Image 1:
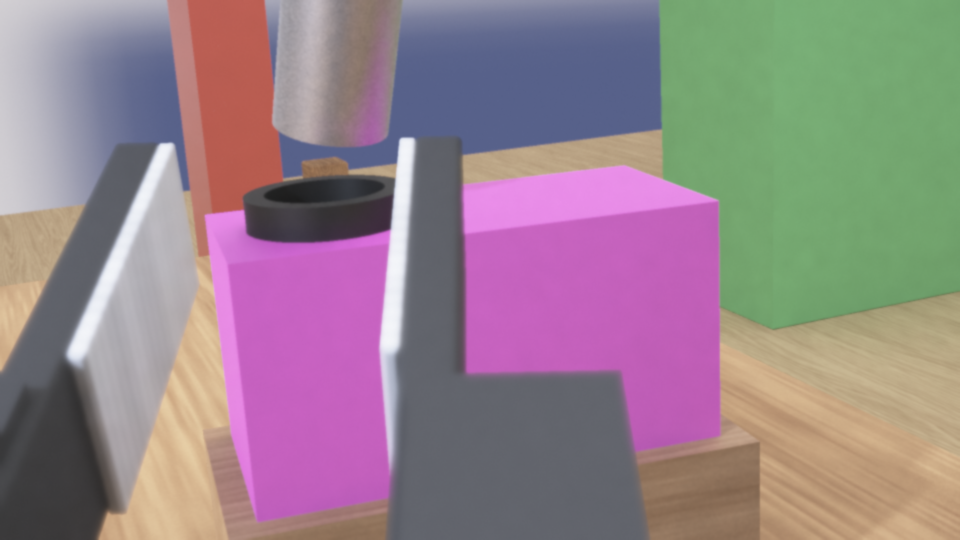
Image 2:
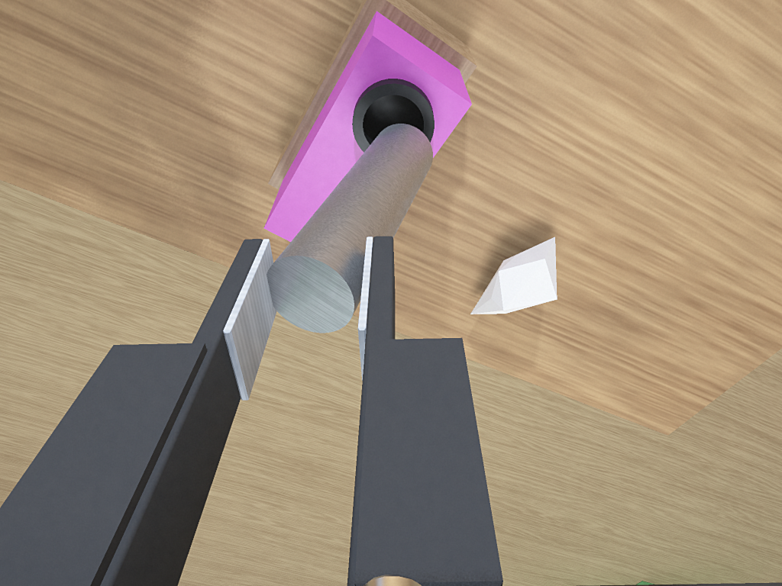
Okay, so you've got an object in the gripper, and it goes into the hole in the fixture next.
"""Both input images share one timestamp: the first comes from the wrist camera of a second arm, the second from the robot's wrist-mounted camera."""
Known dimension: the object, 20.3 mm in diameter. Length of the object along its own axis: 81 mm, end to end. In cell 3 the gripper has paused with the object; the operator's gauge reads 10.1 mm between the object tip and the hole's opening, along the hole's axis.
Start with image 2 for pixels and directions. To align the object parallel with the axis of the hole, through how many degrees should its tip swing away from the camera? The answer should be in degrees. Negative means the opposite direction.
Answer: -1
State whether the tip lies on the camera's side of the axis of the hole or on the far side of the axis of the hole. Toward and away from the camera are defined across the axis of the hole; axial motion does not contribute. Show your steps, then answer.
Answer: Image 2: tip at (403, 153), hole at (393, 126)
Image 1: tip at (330, 126), hole at (324, 190)
Let g be the gap along the axis, d the offset away from image 2's camera, and s the offset to the right in image 2
s ≈ 3.2 mm
In image 2 it looks 8.8 mm out along the axis: 0.34 g + 0.94 d - 0.02 s = 8.8
In image 1 it looks 11.1 mm out along the axis: 0.98 g + 0.13 d + 0.14 s = 11.1
Solving: g = 10.1 mm, d = 5.8 mm
Answer: far side
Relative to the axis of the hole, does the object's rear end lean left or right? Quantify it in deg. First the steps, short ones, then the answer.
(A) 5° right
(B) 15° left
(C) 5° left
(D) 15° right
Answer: Tip at (403, 153)
50 mm back along its center line: (355, 225)
If it were straight, that would be at (405, 230)
The difference has a component of 49.7 px left
At about 3.86 px/mm, that's 49.7 / 3.86 = 12.9 mm
Its rear end leans asin(12.9 / 50) = 15° that way, so its tip points right
Answer: B
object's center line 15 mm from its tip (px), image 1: (338, 43)
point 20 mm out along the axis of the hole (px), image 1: (313, 74)
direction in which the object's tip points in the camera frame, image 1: [-0.13, 0.90, 0.42]
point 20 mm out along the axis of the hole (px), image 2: (393, 148)
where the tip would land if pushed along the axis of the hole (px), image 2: (402, 142)
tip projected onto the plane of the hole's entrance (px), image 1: (335, 182)
